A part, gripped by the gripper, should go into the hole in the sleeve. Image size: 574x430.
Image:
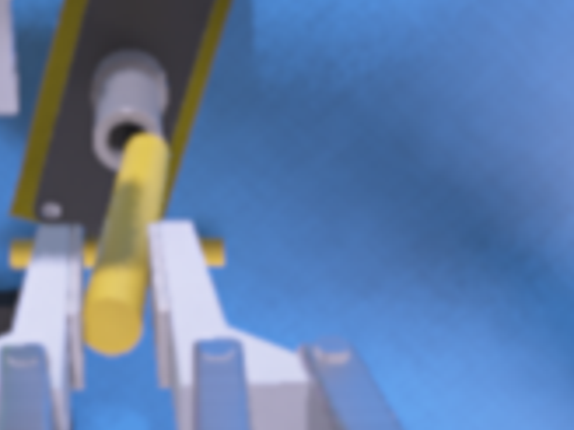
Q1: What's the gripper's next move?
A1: Tilt the part's rear end 5° right, pivoting on its tip. Shift the part 4 mm left and 1 mm closer to the camera. Then slide it straight in.
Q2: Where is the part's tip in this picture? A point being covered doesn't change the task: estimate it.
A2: (146,155)
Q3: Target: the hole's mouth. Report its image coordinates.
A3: (127,141)
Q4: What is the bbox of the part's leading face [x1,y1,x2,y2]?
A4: [125, 134, 168, 175]
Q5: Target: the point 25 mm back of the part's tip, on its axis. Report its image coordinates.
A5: (138,196)
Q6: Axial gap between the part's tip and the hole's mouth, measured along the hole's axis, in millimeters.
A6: 7 mm
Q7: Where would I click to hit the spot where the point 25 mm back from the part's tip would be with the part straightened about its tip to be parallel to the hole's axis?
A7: (148,198)
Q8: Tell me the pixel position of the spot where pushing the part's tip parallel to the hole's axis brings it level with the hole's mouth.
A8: (146,145)
